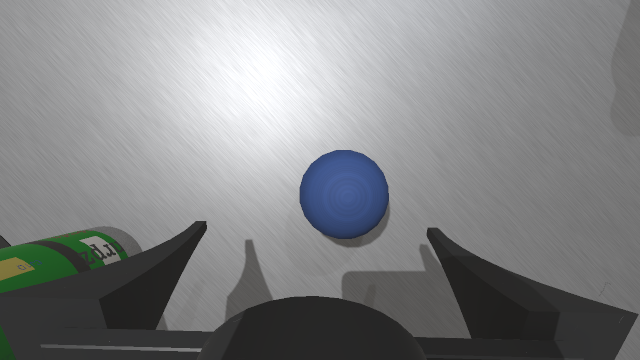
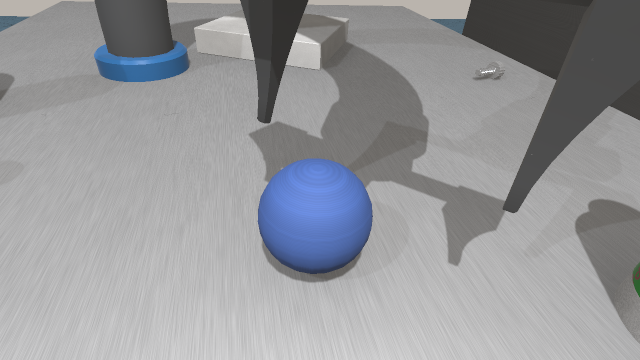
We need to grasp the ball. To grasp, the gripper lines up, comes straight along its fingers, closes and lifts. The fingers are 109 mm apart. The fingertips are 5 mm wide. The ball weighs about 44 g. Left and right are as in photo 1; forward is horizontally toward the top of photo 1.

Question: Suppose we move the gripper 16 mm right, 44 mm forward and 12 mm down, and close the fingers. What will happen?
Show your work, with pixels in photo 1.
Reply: Open fingertips: (244, 137) and (449, 143)
Their height above the table: 43 mm
Way in: clear.
Between the pads: nothing. They close 6 mm to the side of it.
Answer: The fingers miss it, and close on air.

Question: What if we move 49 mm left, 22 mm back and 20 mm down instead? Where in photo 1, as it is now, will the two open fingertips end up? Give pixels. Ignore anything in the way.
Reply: (134, 257) and (327, 262)

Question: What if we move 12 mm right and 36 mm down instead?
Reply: (248, 215) and (425, 220)
